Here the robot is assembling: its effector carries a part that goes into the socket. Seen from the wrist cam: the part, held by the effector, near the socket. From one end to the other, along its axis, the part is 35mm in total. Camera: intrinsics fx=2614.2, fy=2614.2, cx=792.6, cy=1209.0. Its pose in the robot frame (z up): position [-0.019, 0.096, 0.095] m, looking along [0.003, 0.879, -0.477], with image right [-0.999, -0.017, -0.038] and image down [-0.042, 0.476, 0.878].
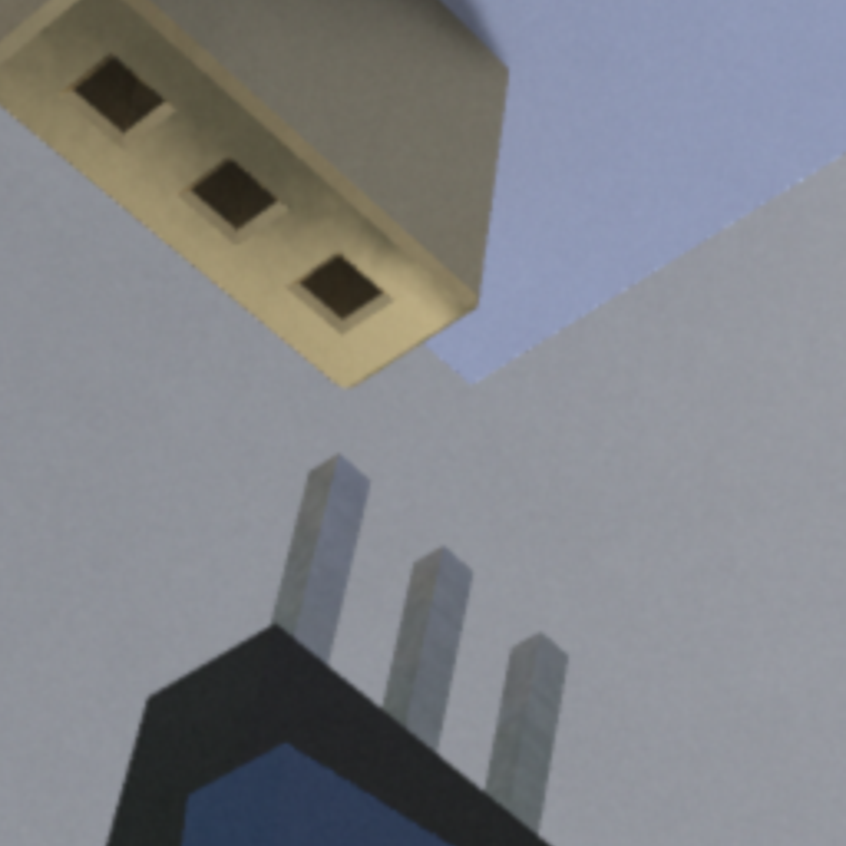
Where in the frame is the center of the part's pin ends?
[443, 567]
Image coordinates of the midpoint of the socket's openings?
[233, 201]
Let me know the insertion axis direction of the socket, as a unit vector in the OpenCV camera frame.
[0.04, -0.88, 0.48]
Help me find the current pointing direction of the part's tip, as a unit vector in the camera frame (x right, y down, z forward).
[0.08, -0.85, 0.52]
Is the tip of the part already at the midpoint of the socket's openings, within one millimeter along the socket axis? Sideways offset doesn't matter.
no
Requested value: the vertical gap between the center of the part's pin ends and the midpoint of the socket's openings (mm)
9.6 mm
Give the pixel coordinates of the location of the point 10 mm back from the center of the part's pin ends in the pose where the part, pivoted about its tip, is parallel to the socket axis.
[413, 792]
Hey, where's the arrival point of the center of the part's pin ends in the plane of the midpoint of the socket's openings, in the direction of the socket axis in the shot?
[469, 372]
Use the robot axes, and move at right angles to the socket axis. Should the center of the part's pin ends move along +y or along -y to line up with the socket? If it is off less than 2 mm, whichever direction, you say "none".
-y
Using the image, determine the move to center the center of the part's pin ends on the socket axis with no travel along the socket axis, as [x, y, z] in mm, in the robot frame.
[7.6, -7.4, 0.0]
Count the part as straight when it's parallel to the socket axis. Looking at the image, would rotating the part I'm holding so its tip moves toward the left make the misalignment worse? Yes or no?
No
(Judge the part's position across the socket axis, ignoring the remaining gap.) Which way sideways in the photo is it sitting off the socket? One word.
right
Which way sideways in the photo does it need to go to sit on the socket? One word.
left
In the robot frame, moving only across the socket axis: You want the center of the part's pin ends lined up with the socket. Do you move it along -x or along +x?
+x
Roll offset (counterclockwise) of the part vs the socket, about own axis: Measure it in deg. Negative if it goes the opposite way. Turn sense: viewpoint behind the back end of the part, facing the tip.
0
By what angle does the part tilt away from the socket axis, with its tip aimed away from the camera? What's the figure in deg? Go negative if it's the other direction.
2
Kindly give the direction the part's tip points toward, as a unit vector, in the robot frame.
[-0.04, 0.05, -1.00]
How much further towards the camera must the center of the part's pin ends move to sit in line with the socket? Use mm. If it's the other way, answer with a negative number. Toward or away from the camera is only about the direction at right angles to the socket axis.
5.3
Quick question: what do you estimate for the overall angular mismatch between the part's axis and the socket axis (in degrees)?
4°
